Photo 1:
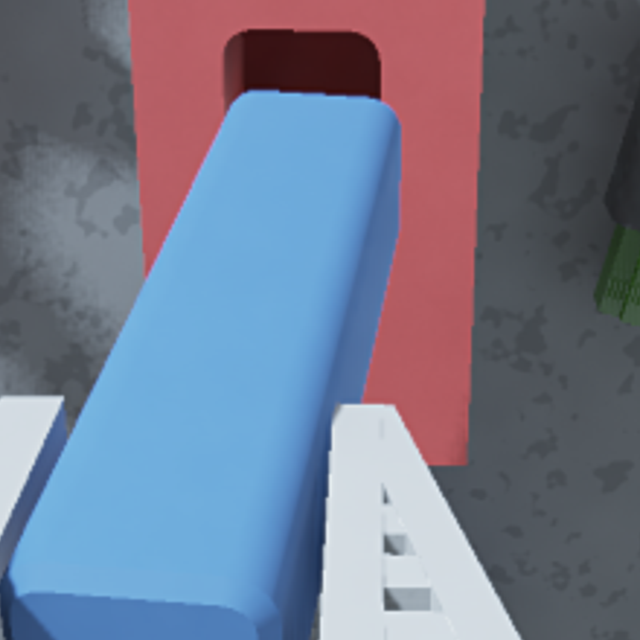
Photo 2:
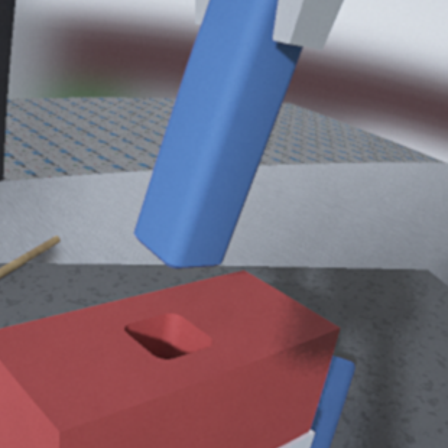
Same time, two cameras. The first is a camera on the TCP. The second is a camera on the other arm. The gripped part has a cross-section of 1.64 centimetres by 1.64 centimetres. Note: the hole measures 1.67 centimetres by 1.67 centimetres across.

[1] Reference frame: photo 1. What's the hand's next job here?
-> Tilt the gripped part's tail end 6.5° right and 7.4° up in the image, pivoting on its tip. Move the gripped part 2.2 mm left and 0.8 mm up in the image. Then push it straight in.
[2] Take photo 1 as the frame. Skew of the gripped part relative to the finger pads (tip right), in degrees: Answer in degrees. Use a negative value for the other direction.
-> +6.1
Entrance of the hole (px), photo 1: (302, 108)
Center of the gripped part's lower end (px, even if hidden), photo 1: (316, 171)
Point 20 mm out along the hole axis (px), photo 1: (293, 163)
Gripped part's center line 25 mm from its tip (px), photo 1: (273, 297)
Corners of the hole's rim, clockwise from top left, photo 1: (220, 28), (381, 31), (379, 185), (226, 183)
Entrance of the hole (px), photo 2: (168, 335)
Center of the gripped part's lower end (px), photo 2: (176, 251)
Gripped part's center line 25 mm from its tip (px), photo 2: (213, 145)
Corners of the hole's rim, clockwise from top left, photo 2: (118, 326), (174, 311), (219, 343), (161, 362)
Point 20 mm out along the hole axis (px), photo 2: (180, 256)
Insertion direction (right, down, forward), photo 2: [-0.15, 0.89, 0.44]
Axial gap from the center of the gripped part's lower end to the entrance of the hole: 20.1 mm
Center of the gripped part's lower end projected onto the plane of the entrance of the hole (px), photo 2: (165, 330)
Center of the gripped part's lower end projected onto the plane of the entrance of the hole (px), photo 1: (322, 116)
